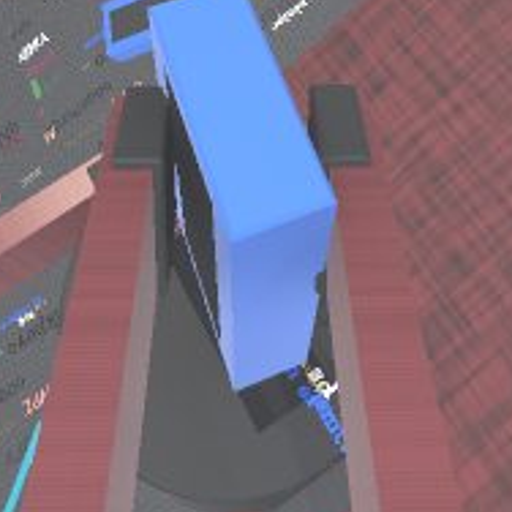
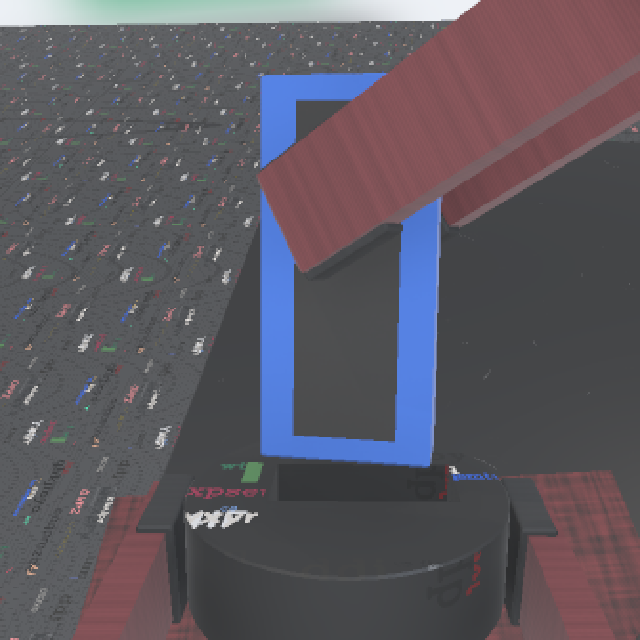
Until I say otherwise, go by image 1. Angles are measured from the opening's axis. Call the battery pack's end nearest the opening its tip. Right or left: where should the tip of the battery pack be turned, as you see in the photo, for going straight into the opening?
right
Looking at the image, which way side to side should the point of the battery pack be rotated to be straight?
Right
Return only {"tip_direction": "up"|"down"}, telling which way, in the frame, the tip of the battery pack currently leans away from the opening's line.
{"tip_direction": "down"}
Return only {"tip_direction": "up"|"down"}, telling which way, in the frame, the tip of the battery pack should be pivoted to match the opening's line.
{"tip_direction": "up"}
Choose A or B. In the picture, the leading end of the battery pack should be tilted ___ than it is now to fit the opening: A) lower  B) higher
B
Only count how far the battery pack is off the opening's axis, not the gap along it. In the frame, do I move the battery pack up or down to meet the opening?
down
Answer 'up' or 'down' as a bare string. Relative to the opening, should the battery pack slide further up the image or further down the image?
down
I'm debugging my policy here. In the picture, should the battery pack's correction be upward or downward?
Downward
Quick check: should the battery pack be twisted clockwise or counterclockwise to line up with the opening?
counterclockwise
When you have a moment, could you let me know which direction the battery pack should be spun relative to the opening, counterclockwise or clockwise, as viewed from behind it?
Counterclockwise
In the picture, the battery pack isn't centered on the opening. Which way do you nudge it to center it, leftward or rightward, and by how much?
Rightward, 1.5 mm
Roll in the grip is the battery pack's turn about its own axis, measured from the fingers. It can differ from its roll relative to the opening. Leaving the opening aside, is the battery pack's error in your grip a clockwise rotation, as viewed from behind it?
No
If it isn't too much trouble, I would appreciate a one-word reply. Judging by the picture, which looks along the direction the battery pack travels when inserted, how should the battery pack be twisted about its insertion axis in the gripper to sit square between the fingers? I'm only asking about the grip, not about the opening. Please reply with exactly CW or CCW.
CW
